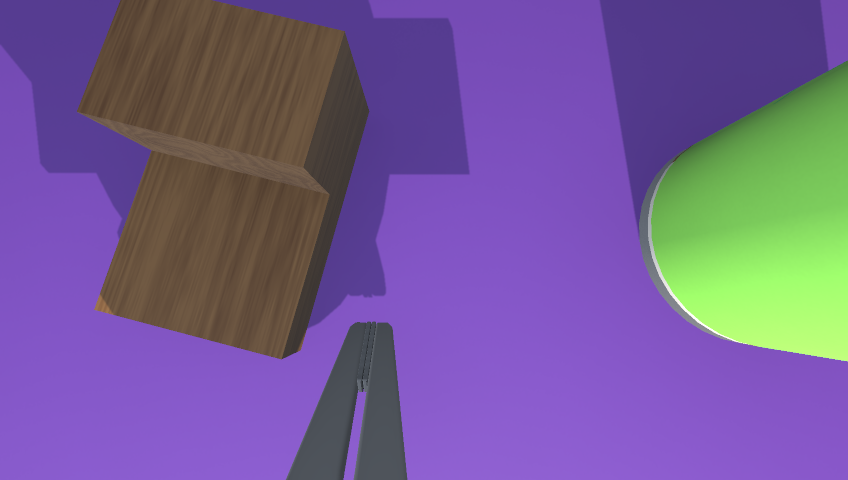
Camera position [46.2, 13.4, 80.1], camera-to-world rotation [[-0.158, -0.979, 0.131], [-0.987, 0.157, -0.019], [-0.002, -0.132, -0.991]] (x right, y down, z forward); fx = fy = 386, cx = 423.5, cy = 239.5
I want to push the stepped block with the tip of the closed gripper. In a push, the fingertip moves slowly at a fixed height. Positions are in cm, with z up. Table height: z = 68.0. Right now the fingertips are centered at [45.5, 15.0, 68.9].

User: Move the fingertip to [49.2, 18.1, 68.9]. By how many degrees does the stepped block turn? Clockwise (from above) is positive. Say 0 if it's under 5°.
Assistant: 26

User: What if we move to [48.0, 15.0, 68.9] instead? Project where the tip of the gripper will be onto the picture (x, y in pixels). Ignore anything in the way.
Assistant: [360, 240]
